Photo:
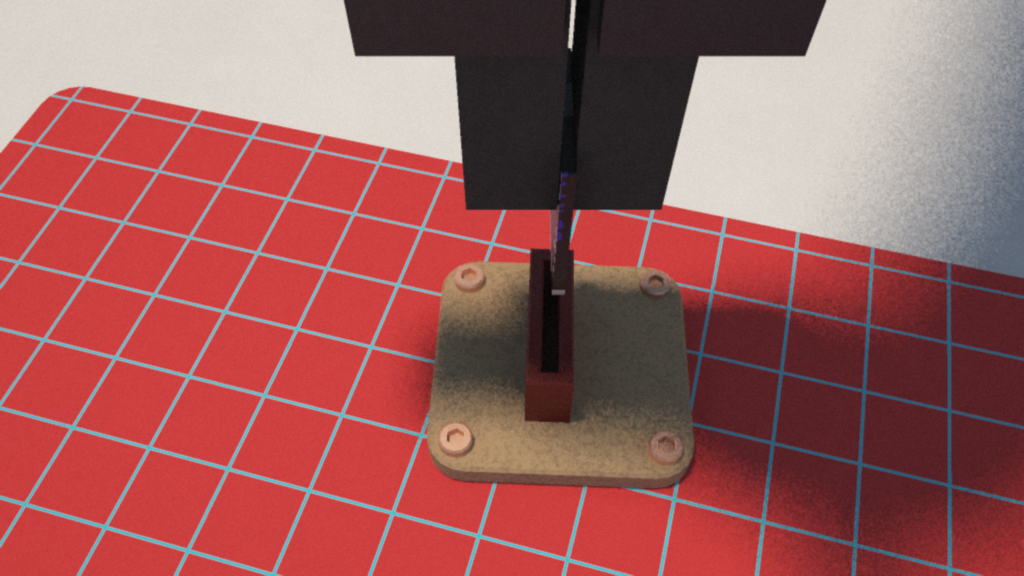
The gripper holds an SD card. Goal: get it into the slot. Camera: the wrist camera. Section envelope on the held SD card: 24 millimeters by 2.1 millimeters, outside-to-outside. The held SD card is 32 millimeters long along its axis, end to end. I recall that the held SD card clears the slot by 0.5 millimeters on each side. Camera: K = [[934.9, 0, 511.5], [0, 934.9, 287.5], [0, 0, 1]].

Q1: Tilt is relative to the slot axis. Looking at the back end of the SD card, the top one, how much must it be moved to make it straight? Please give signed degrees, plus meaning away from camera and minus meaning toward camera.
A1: +5°
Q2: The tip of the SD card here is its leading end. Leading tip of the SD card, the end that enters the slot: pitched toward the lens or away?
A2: Away
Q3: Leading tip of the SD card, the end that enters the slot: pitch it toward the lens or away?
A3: Toward the lens
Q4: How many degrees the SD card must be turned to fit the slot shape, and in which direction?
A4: 2° clockwise
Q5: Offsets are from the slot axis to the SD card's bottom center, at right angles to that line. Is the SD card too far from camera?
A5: Yes
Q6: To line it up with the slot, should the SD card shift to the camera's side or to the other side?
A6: the camera's side
